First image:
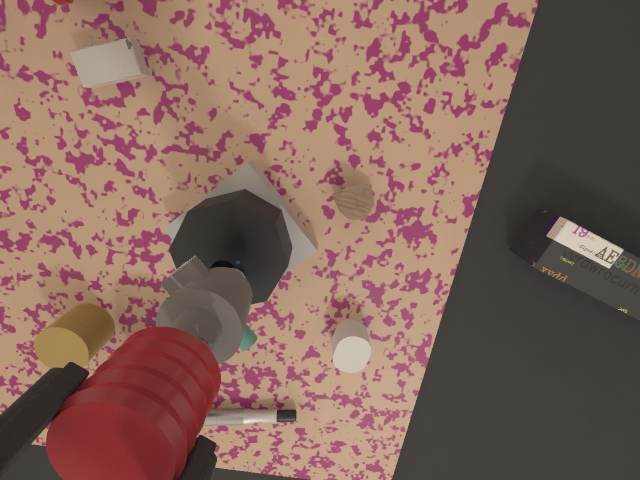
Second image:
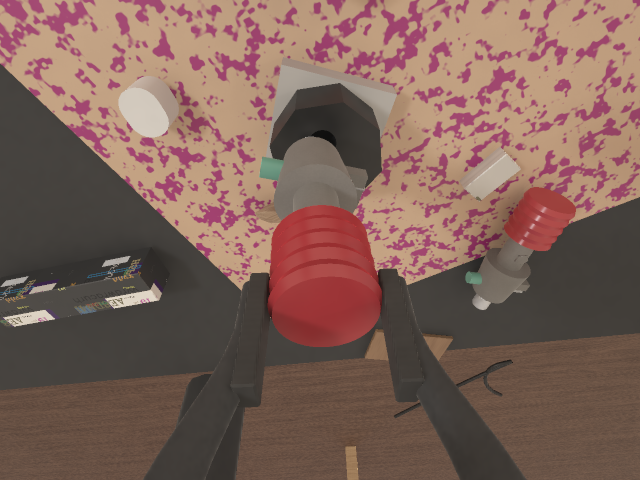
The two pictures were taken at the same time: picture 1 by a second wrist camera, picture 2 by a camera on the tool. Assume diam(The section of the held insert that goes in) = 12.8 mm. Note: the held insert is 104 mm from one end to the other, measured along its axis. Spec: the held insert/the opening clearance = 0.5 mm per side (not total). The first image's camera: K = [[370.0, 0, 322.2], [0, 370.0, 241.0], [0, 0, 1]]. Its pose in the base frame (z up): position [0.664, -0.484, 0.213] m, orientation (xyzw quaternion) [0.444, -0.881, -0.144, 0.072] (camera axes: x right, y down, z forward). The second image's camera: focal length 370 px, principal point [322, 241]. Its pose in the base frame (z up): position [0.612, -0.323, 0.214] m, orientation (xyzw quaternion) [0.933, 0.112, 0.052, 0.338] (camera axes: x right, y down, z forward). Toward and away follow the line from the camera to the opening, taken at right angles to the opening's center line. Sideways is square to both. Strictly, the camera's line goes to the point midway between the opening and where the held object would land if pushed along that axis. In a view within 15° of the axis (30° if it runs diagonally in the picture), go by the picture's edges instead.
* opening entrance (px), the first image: [223, 273]
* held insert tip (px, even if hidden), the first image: [233, 279]
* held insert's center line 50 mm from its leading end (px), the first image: [196, 332]
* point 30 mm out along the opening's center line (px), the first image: [205, 301]
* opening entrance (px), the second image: [322, 143]
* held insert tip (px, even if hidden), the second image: [310, 148]
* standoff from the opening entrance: 2.1 mm
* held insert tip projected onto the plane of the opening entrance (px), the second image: [310, 146]
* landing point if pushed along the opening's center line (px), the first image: [234, 277]
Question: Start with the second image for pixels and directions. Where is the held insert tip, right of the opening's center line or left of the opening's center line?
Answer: left
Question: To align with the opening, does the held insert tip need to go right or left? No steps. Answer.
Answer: right
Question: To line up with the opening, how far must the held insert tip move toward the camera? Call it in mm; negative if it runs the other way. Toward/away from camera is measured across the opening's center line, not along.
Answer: +1.4
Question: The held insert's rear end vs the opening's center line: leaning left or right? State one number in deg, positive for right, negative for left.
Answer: +3
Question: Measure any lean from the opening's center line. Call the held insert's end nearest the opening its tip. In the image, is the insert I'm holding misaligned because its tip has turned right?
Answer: No
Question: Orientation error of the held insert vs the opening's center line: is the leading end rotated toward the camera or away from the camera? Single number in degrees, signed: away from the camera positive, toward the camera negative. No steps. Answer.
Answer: 0
